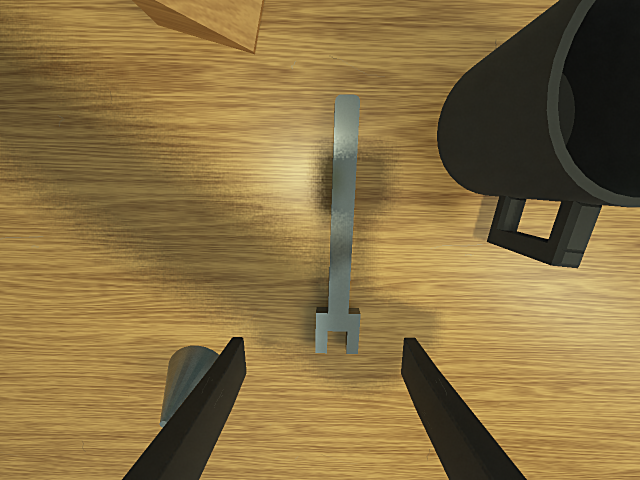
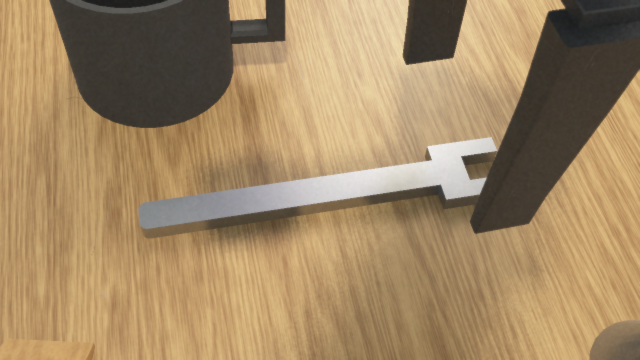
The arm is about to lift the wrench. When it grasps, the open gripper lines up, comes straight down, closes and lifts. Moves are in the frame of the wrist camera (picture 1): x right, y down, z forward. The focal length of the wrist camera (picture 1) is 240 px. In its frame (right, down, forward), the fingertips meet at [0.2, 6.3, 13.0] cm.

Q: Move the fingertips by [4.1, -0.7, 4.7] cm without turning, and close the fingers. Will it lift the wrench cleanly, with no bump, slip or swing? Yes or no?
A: No

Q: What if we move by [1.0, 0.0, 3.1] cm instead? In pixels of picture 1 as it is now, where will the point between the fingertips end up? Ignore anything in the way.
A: [337, 333]
